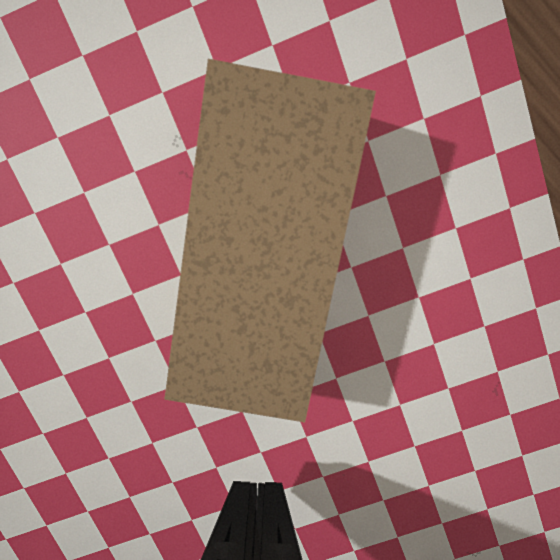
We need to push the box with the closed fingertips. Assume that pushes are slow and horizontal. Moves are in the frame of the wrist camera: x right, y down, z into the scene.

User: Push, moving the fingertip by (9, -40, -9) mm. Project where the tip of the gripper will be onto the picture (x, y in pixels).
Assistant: (294, 345)

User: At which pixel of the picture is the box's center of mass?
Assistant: (263, 251)

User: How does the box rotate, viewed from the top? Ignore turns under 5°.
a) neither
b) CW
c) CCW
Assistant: c
